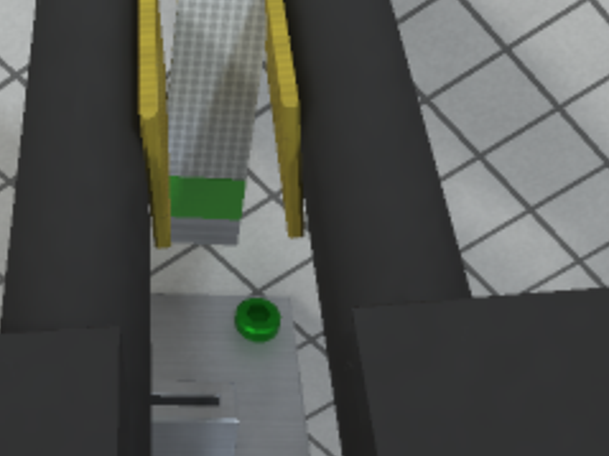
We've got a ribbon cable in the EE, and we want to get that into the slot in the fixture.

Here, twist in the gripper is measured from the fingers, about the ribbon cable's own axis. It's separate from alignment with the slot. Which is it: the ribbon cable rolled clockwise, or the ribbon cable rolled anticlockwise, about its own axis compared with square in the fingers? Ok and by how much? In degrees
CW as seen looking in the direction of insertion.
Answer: 0°
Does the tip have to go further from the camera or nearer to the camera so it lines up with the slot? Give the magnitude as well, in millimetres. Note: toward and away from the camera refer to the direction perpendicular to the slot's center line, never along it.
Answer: Further, 1.5 mm
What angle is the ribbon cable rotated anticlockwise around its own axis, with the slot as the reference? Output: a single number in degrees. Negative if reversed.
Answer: 0
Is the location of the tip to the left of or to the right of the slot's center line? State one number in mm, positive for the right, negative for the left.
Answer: 0.0
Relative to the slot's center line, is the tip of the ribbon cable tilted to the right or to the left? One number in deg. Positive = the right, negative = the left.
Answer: -1
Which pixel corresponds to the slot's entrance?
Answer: (179, 399)
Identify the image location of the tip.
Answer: (194, 240)
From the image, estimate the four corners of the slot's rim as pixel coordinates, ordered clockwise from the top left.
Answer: (138, 393), (219, 395), (219, 404), (138, 402)
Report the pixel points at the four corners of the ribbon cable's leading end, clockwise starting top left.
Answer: (152, 235), (236, 239), (237, 245), (152, 242)
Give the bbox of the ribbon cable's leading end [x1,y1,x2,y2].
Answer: [152, 235, 237, 245]
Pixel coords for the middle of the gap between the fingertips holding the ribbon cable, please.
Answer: (212, 16)
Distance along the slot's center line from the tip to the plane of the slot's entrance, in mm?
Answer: 29.3 mm
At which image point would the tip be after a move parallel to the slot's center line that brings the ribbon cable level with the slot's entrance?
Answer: (177, 409)
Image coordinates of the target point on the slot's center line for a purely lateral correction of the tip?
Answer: (196, 231)
